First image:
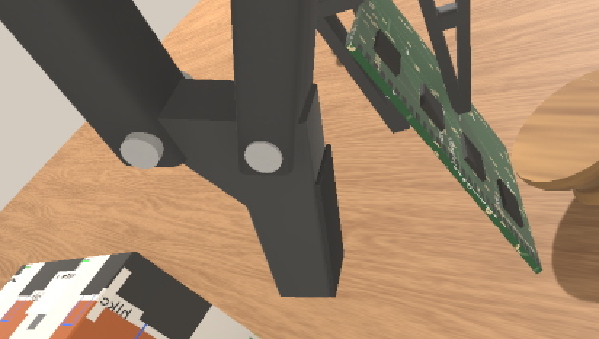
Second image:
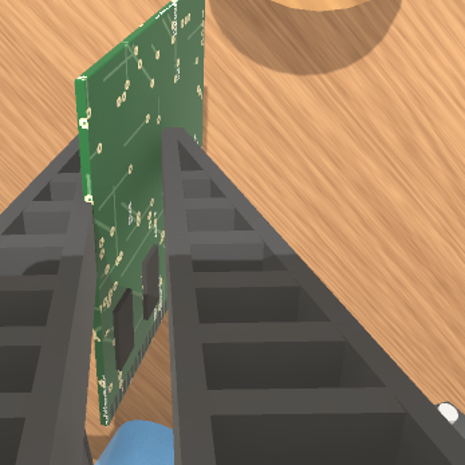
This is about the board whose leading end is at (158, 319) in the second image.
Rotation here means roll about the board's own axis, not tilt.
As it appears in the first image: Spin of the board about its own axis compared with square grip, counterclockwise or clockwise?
Counterclockwise
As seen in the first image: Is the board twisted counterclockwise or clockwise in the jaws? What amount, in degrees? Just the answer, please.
21° counterclockwise
